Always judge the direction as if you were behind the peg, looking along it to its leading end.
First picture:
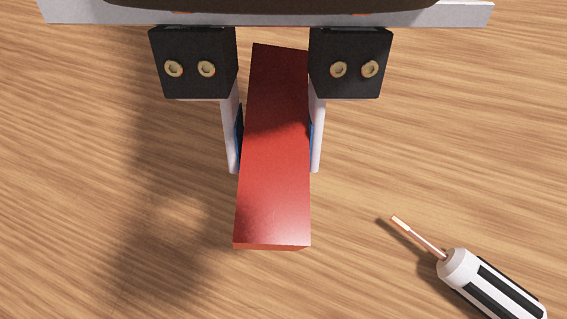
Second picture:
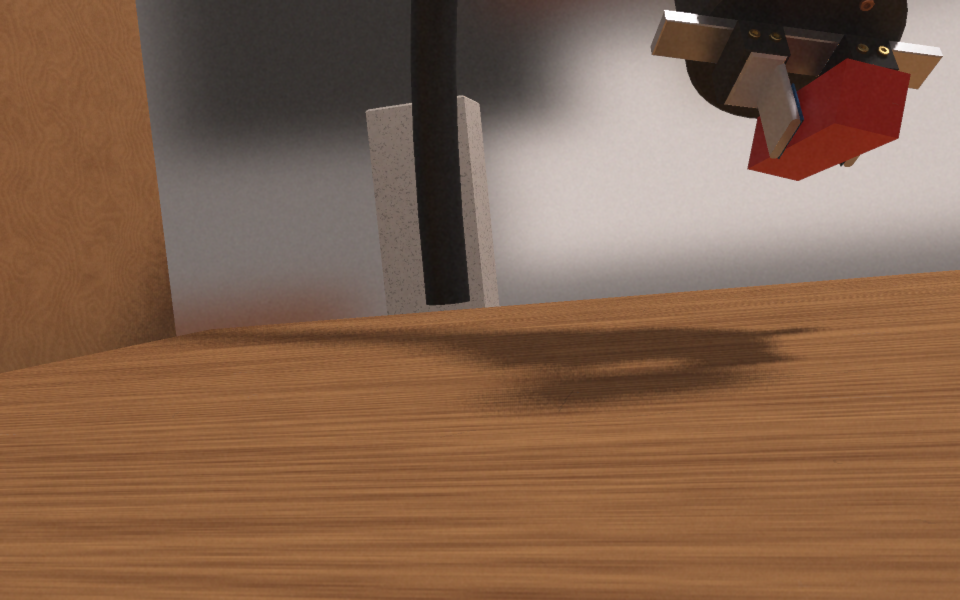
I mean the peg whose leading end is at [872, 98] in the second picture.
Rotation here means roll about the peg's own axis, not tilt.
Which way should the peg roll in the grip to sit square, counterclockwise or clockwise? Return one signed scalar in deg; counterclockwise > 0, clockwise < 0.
-7
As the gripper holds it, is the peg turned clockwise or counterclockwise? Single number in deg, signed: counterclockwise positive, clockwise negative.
+7
